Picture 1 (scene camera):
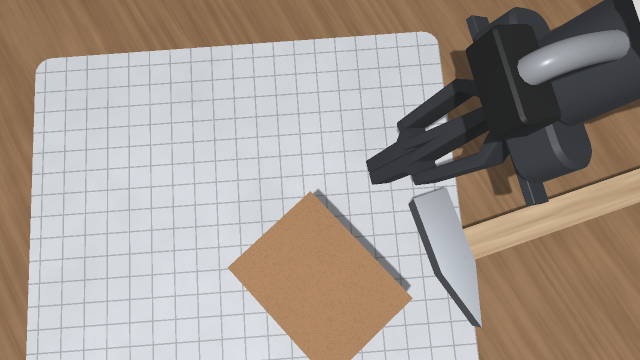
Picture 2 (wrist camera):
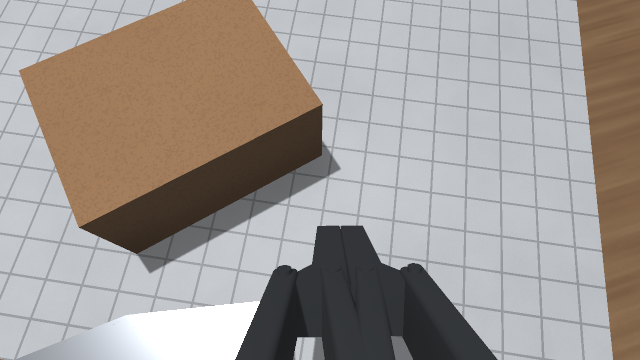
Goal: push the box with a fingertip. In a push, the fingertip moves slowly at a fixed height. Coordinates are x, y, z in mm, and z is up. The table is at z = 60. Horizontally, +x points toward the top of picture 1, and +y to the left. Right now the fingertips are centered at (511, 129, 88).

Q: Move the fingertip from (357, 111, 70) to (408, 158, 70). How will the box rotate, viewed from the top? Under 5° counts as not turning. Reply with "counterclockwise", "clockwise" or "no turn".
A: no turn
